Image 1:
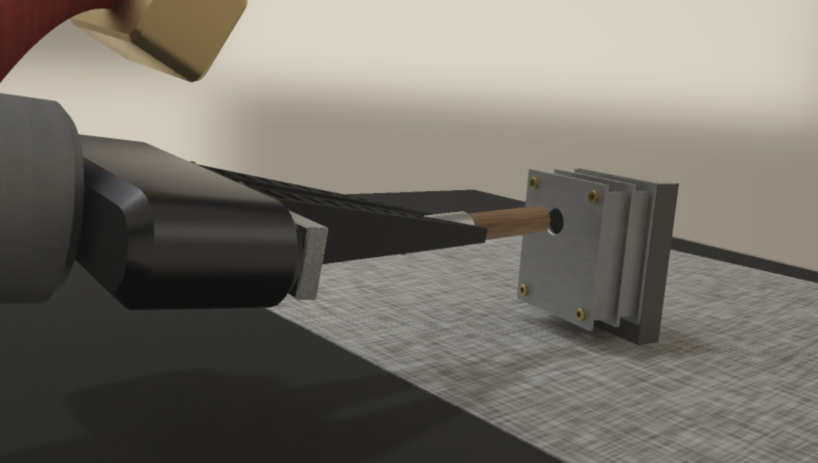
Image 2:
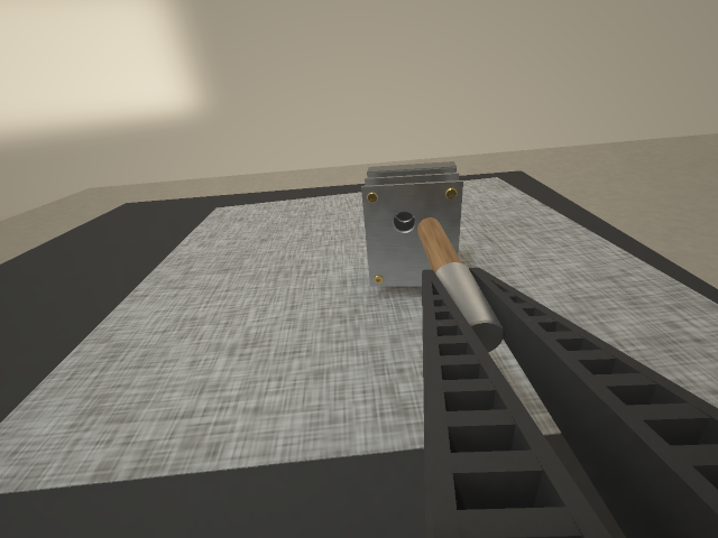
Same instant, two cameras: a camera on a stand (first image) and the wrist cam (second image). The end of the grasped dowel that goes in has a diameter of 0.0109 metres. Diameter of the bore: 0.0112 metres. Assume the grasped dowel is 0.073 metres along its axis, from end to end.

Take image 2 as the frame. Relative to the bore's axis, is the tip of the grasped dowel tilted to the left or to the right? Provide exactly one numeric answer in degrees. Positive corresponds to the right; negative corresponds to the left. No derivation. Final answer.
-8

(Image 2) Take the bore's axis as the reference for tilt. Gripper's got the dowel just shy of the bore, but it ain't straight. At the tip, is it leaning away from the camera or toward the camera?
Toward

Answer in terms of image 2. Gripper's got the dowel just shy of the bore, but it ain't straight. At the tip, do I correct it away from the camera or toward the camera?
Away

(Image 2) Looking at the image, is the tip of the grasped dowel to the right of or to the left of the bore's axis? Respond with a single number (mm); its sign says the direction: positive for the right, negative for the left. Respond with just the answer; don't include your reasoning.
11.7

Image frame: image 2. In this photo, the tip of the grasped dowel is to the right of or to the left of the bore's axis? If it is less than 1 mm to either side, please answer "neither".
Right

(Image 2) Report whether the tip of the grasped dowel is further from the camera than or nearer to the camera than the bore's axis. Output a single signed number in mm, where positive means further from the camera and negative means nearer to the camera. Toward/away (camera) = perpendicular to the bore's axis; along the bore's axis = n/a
-3.5

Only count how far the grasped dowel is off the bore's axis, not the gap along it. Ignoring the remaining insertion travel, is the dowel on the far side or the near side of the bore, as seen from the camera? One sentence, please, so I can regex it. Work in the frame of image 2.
It is on the near side.

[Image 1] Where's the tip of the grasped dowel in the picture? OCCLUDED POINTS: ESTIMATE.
(541, 218)

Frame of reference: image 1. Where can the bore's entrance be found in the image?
(554, 221)

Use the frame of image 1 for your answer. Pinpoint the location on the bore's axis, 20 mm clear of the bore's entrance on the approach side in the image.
(517, 223)

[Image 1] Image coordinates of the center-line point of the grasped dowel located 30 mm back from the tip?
(488, 225)

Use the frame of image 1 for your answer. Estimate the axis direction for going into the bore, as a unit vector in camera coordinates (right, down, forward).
[0.87, -0.04, 0.49]

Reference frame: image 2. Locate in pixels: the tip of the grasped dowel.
(428, 227)

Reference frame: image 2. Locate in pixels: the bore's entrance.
(404, 222)

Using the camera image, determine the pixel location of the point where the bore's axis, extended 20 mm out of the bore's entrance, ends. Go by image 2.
(403, 238)

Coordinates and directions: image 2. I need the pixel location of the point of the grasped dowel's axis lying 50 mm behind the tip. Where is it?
(457, 289)

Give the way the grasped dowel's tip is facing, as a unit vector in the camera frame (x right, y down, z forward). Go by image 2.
[-0.01, -0.52, 0.85]

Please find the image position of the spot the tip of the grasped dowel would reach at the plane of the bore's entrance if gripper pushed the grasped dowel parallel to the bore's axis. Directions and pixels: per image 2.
(426, 214)

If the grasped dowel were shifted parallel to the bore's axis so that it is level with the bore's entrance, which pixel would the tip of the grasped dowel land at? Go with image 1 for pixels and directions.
(572, 217)

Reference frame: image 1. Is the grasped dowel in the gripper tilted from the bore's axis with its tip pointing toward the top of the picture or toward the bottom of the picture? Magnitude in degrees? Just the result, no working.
Up, 4 degrees

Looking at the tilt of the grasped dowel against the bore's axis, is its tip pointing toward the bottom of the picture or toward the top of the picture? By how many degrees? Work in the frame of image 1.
Up, 4 degrees
